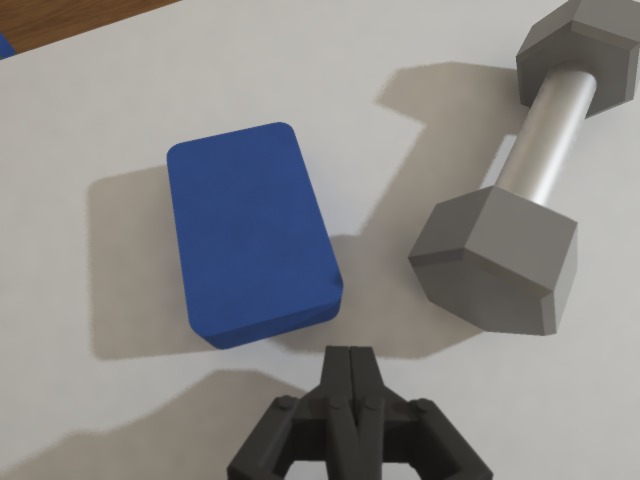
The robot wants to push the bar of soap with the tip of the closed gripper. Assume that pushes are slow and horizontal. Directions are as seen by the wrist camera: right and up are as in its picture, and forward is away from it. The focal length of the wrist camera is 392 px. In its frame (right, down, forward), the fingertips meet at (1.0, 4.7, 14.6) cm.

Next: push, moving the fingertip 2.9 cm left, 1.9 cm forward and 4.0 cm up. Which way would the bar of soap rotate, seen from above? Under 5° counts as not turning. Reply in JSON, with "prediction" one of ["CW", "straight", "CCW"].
{"prediction": "straight"}

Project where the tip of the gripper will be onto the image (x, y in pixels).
(276, 256)

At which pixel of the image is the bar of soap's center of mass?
(252, 229)
